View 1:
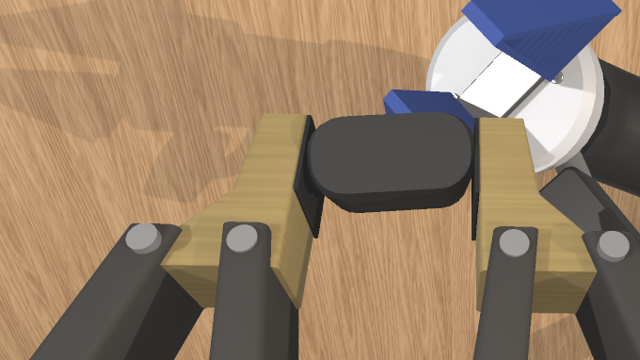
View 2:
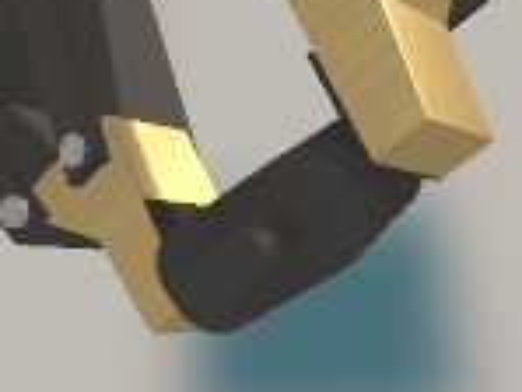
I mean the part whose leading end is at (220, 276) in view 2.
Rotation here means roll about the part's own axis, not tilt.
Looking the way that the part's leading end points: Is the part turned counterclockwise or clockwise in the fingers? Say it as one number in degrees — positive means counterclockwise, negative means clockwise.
4.8
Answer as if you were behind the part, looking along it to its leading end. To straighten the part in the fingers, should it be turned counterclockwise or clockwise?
clockwise
